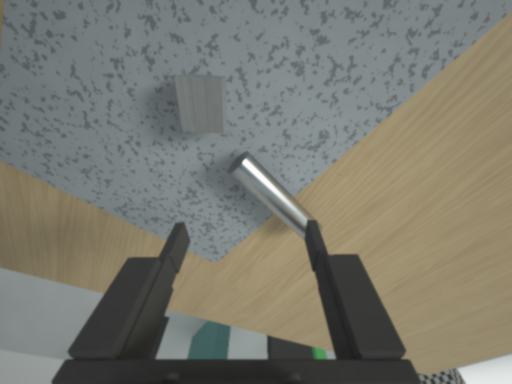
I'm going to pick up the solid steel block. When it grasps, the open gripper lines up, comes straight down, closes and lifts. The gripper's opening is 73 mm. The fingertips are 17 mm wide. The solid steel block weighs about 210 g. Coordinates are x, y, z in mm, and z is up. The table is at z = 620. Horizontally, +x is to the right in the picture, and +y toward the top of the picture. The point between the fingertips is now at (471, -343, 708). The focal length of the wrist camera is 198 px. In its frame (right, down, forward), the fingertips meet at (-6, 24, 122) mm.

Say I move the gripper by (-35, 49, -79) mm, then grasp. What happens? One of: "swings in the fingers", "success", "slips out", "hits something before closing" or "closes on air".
success
